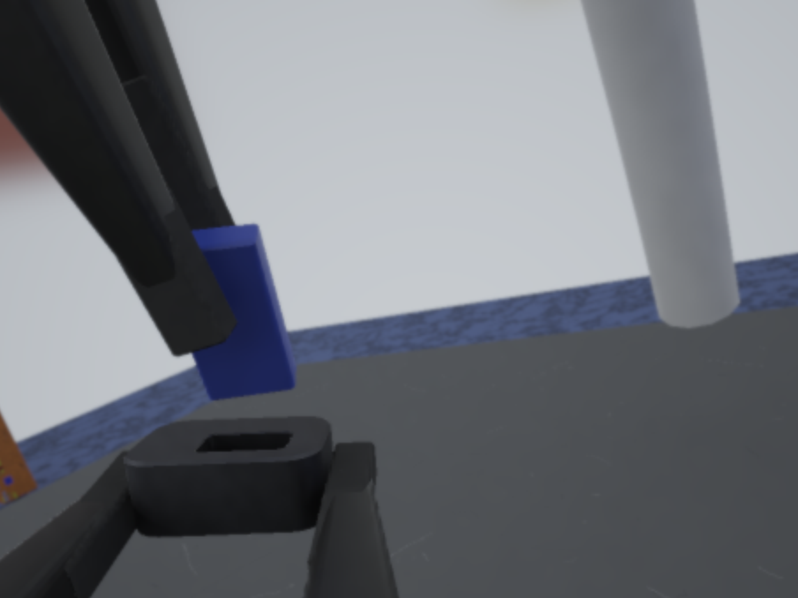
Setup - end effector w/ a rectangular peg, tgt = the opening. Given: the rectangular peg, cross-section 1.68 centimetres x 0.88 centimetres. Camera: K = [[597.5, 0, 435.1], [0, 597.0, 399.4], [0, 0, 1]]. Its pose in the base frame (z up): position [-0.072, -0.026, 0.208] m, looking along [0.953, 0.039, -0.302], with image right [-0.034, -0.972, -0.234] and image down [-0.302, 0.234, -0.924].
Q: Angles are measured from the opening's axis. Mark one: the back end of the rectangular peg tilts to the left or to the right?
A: left
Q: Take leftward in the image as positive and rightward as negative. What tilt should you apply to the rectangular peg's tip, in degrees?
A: 9.1°
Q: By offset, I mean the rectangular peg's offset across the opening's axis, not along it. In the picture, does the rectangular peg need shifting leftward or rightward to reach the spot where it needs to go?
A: It needs shifting leftward.
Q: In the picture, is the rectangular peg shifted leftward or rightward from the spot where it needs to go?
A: It's shifted rightward.
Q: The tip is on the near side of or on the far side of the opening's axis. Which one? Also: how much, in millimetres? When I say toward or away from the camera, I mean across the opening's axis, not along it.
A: 0 mm
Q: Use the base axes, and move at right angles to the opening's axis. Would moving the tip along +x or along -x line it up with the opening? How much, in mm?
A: -x, 1 mm
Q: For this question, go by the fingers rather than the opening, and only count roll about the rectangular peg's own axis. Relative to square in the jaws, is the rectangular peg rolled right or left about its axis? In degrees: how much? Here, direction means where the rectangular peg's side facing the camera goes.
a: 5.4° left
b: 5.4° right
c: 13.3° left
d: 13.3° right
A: b
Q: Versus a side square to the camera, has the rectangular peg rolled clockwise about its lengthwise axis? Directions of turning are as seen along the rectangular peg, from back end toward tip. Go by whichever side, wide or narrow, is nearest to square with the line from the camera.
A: yes
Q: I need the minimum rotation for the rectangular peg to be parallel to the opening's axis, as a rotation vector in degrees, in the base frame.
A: [3, 21, 5]
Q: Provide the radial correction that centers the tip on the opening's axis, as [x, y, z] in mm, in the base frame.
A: [-1.2, 2.9, 0.6]
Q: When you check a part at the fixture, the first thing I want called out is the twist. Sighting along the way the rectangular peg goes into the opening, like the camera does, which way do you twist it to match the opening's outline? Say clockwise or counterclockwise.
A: clockwise
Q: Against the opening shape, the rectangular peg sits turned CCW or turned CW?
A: CCW
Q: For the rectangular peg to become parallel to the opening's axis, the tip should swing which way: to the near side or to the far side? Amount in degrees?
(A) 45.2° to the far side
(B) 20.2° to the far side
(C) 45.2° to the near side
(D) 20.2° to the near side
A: D
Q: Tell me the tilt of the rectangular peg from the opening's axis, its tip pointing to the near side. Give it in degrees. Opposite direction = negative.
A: -20.2
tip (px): (254, 382)
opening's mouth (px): (245, 441)
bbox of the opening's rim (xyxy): [193, 431, 293, 451]
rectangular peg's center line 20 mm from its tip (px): (225, 295)
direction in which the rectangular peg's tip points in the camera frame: [0.07, 0.77, 0.64]
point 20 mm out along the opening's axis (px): (232, 345)
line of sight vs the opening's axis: 70.0°
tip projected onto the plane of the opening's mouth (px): (261, 438)
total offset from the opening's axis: 3 mm
